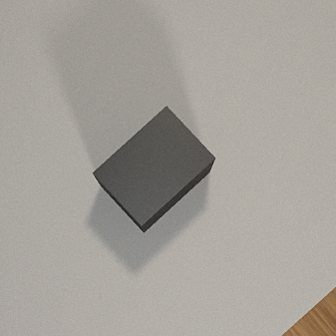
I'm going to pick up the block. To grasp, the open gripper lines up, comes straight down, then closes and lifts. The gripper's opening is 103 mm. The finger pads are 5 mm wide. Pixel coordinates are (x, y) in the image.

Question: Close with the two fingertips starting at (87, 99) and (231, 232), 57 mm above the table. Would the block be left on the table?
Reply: Yes.
